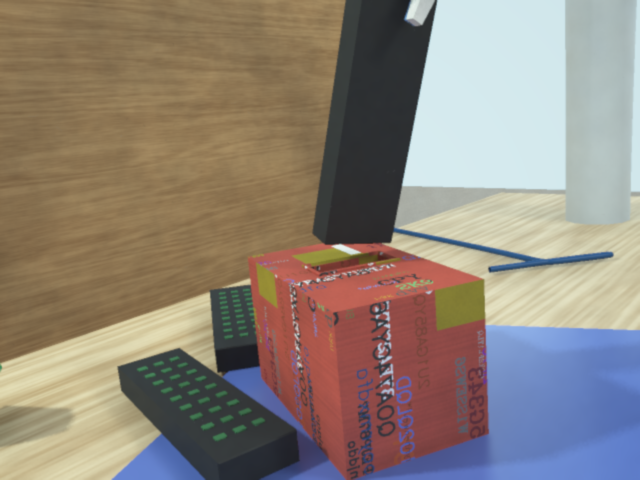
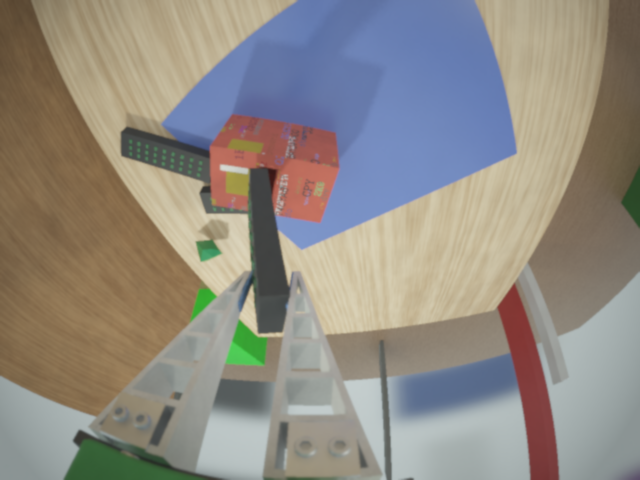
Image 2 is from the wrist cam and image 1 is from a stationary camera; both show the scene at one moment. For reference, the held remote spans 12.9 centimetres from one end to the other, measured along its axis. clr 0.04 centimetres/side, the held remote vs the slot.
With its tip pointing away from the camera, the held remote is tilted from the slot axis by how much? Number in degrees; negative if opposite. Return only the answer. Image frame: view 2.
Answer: 10

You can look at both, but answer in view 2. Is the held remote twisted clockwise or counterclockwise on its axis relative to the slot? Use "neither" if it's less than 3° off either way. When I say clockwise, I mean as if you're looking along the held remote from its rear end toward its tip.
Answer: neither

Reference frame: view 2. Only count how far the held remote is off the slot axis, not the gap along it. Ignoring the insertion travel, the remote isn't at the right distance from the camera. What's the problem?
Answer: It's too close to the camera.

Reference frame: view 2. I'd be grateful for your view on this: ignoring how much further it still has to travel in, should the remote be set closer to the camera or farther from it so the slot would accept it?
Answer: farther

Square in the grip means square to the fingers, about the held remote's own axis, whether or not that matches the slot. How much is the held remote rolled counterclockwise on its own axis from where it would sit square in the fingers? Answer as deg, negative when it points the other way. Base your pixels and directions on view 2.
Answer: -11

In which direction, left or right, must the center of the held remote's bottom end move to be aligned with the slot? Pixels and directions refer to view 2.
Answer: right

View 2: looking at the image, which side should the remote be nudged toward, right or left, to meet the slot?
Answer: right
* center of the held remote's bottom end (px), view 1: (351, 239)
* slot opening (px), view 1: (350, 261)
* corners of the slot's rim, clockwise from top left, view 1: (308, 264), (377, 251), (392, 257), (321, 271)
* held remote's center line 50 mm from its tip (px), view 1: (368, 138)
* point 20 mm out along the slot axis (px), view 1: (347, 220)
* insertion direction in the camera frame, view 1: [0.08, 0.97, 0.21]
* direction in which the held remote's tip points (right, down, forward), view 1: [-0.14, 0.93, 0.33]
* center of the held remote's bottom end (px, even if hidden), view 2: (256, 186)
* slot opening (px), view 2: (265, 185)
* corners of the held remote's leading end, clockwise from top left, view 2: (250, 168), (266, 168), (263, 203), (248, 203)
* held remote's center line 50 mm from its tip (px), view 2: (260, 222)
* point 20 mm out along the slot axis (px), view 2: (261, 199)
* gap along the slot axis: 9.2 mm
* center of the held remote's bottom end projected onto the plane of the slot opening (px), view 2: (258, 180)
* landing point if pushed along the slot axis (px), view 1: (353, 257)

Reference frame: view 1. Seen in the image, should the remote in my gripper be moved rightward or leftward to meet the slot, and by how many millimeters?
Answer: Leftward, 1.3 mm

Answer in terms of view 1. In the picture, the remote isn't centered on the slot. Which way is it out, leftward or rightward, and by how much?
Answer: Rightward, 1.3 mm
